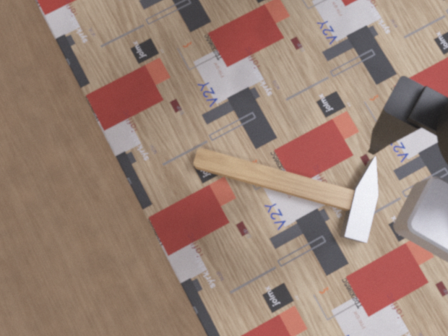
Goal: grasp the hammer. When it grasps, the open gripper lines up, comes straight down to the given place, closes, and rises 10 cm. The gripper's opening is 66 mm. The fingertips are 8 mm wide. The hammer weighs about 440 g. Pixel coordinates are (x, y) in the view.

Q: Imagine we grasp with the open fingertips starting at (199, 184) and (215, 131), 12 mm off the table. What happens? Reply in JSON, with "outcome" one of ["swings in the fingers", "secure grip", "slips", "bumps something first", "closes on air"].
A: {"outcome": "swings in the fingers"}
